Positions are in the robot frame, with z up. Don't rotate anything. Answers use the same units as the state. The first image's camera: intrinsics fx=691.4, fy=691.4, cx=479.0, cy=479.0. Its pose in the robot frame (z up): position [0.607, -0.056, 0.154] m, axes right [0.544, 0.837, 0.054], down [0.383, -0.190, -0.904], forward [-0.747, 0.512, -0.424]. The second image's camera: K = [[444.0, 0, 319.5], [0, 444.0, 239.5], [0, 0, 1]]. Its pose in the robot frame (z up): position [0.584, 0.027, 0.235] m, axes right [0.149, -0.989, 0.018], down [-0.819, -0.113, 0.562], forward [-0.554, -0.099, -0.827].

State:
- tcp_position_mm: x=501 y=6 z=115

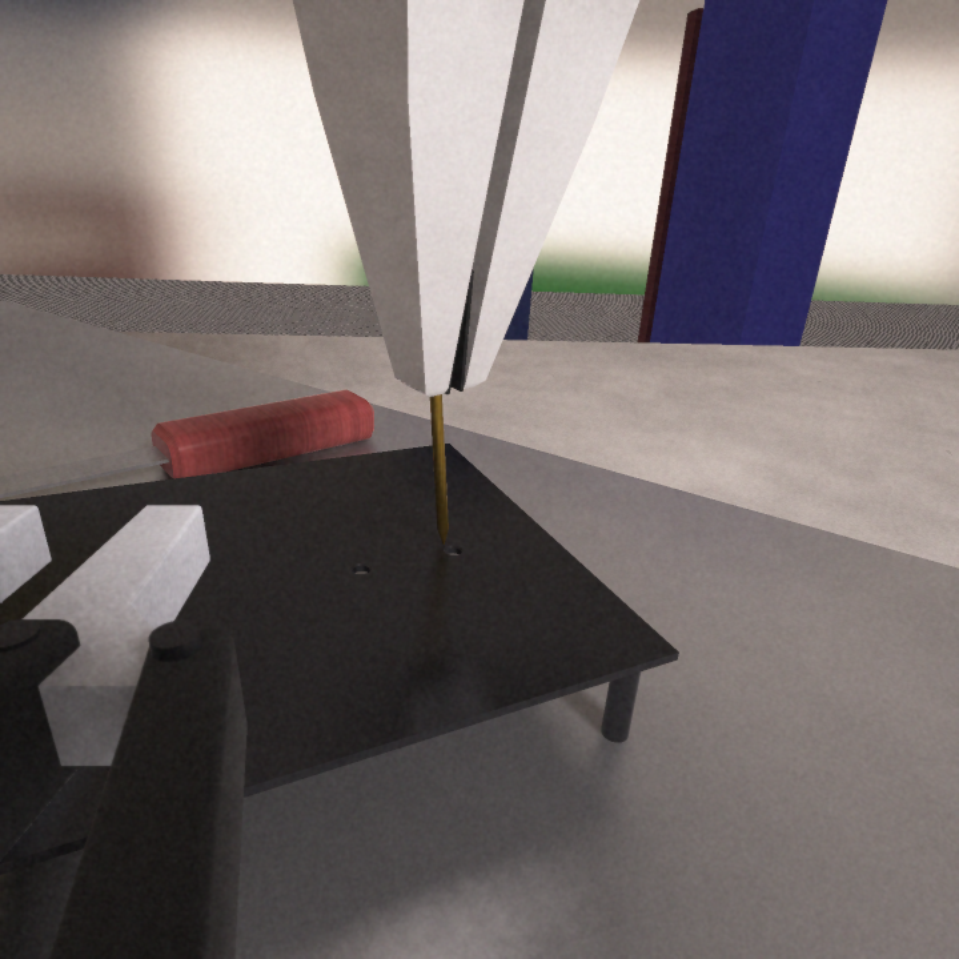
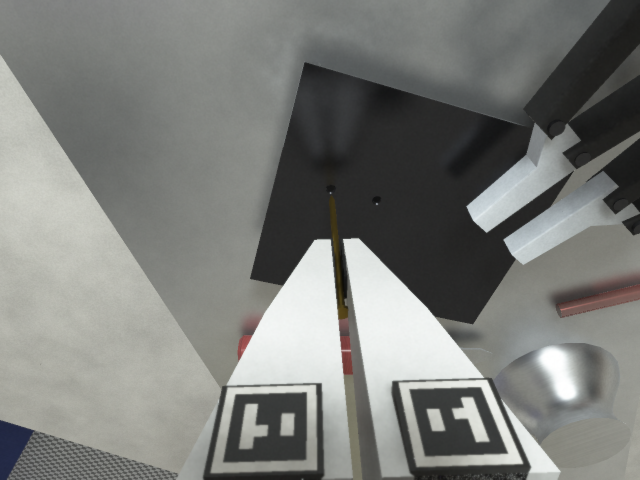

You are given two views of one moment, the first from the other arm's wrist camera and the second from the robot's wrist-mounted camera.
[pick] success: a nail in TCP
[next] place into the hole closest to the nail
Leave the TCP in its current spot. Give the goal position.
x=501 y=6 z=115
